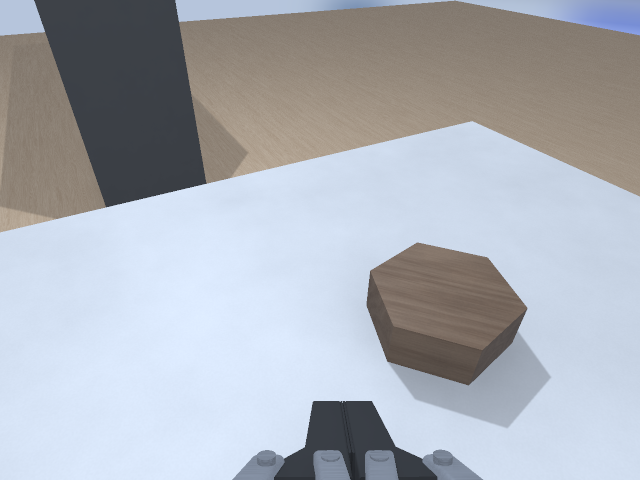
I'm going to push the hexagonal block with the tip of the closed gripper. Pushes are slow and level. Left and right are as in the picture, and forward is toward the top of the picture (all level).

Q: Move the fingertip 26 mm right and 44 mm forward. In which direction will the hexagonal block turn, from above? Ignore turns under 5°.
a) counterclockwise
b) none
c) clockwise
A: c
